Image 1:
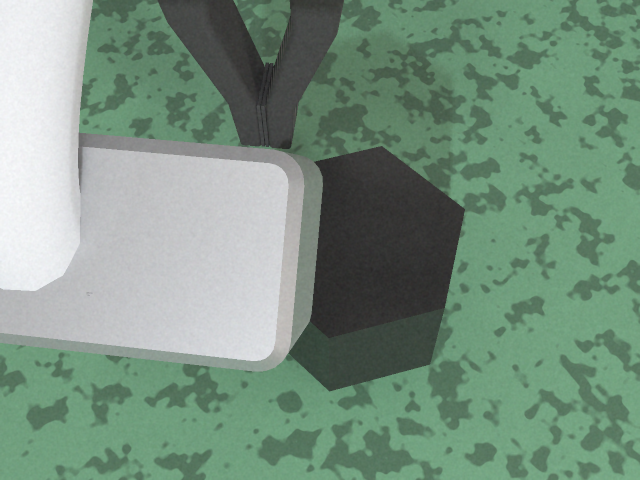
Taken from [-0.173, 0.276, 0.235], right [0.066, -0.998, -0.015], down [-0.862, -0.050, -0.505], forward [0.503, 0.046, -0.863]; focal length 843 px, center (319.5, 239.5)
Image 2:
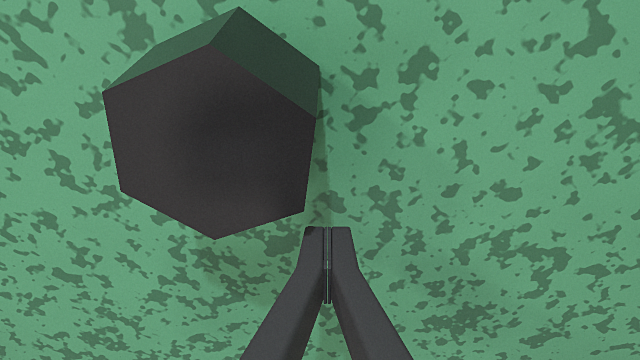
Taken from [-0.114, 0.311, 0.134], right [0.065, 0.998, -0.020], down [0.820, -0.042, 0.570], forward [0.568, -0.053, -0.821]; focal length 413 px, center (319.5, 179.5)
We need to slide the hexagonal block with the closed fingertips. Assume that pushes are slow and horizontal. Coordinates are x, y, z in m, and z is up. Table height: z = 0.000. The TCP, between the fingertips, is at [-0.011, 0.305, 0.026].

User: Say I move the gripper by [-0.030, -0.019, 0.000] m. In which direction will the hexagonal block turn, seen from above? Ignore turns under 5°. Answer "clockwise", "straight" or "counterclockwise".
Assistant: straight

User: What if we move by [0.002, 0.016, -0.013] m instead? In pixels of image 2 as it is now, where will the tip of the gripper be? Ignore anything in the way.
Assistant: [370, 224]
